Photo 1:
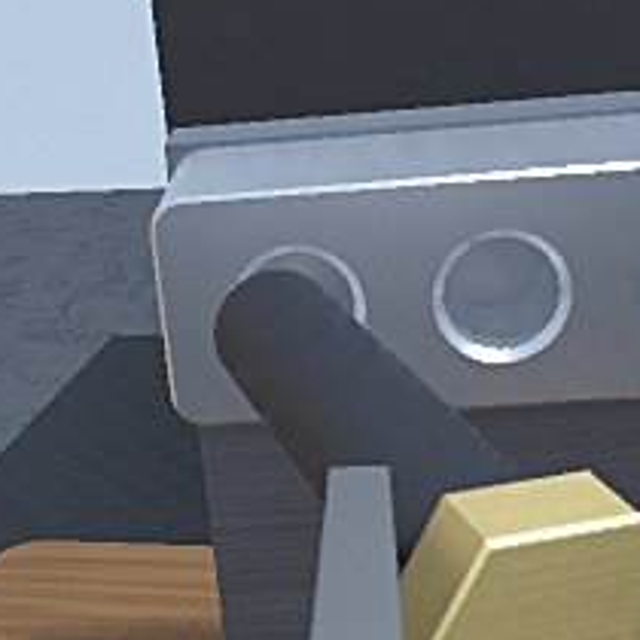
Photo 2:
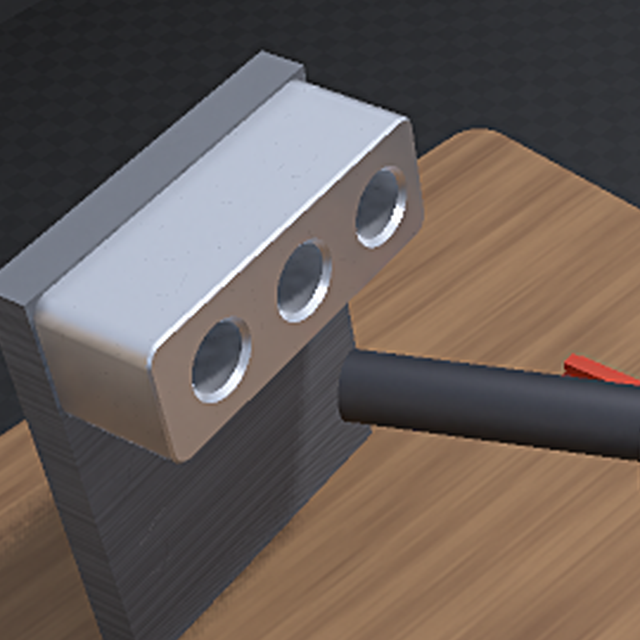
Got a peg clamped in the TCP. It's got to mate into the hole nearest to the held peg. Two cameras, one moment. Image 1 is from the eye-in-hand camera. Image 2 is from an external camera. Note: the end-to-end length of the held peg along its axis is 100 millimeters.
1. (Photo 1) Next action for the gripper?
Swing the peg's rear end 18° left and 4° away from the camera, pivoting on its tip. Move the peg 3 mm right and 11 mm away from the camera. Then guide it straight in.
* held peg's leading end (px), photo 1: (275, 330)
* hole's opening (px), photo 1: (297, 311)
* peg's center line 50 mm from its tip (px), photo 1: (383, 452)
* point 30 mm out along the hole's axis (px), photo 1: (289, 370)
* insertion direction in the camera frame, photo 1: [0.05, -0.45, 0.89]
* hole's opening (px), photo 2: (221, 360)
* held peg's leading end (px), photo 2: (350, 385)
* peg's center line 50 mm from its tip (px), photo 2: (542, 410)
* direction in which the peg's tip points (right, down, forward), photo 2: [-0.97, -0.13, 0.20]
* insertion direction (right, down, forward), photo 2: [-0.85, -0.34, 0.40]
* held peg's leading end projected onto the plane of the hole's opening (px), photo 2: (212, 328)
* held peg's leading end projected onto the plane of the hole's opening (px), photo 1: (289, 247)
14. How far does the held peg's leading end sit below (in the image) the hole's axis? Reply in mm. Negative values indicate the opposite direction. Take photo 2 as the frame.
-7
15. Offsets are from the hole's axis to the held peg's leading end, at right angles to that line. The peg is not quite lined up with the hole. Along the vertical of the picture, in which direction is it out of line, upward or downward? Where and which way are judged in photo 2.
Upward
